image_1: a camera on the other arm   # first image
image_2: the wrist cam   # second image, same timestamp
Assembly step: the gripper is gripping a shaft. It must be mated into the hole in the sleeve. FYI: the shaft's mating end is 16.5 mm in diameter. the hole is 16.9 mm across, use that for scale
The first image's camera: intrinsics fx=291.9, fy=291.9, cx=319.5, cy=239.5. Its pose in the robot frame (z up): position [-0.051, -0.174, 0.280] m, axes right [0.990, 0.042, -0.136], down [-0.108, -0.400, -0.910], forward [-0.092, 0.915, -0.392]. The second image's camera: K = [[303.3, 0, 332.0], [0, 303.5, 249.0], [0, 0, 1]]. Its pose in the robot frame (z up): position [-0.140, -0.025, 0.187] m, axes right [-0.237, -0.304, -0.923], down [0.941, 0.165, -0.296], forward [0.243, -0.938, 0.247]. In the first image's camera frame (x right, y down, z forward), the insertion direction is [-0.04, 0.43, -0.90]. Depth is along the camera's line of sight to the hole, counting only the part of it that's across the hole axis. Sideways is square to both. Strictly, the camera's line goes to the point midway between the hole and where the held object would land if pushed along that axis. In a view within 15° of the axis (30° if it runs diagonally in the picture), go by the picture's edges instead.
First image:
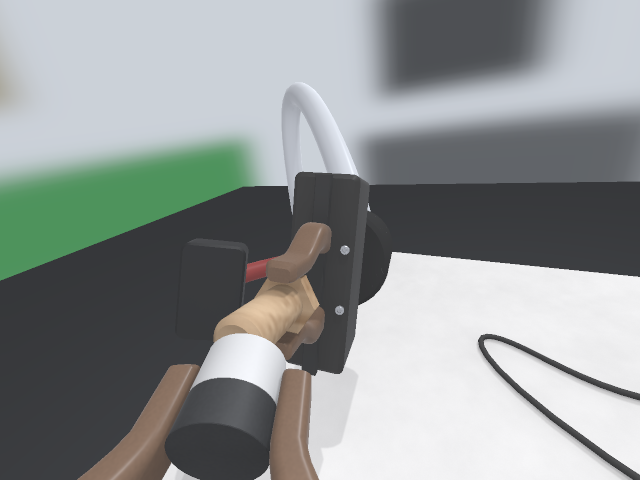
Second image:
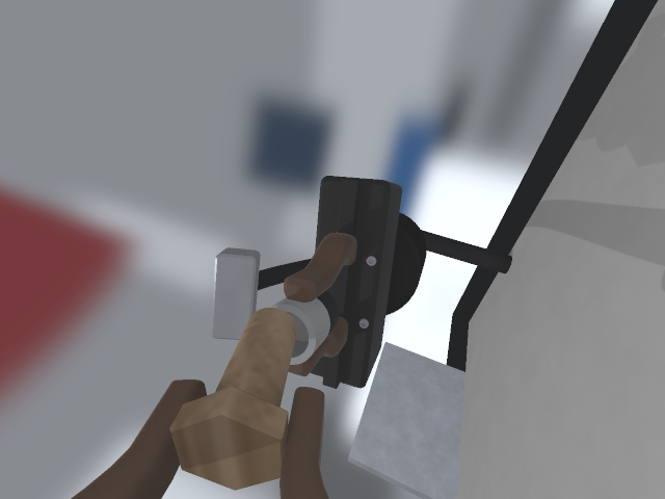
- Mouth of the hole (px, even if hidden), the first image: (247, 363)
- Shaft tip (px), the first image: (234, 345)
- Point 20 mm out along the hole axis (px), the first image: (262, 315)
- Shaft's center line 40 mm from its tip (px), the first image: (286, 301)
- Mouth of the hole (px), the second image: (286, 334)
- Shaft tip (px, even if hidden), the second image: (274, 324)
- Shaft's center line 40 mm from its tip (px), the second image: (233, 441)
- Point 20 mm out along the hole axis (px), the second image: (253, 363)
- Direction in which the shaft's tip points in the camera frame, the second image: [0.05, -0.42, 0.90]
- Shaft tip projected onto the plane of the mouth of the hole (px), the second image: (277, 321)
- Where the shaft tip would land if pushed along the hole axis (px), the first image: (231, 352)
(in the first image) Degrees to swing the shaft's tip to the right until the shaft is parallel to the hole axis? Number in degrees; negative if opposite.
19
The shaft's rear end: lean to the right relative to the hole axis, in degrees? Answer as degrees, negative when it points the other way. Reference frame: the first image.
19
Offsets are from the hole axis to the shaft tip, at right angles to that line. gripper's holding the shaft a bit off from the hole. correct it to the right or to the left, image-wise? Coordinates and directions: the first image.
to the right
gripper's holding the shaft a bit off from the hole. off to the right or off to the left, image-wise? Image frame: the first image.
to the left
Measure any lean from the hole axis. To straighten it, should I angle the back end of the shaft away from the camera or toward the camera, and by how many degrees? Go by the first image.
Toward the camera, 13 degrees
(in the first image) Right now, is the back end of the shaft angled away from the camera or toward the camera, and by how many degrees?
Away from the camera, 13 degrees
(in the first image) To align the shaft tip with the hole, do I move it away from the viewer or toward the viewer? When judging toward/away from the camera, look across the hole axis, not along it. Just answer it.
Away
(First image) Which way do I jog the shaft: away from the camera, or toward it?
away
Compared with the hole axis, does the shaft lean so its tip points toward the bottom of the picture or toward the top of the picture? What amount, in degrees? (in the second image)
Up, 23°
